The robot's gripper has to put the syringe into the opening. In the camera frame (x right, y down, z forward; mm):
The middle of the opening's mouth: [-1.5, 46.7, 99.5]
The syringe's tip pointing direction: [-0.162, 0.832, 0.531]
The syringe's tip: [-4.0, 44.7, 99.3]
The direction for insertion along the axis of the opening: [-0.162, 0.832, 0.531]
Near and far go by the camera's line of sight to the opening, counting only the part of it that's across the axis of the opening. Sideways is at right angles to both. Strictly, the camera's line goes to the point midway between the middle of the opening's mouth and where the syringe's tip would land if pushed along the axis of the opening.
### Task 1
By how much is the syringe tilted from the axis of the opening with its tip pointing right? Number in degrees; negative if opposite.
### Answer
0

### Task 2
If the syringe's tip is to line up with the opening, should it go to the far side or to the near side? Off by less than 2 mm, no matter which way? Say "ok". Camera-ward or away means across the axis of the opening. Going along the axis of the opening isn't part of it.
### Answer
ok

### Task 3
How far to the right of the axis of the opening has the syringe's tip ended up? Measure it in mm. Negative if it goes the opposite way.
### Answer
-3
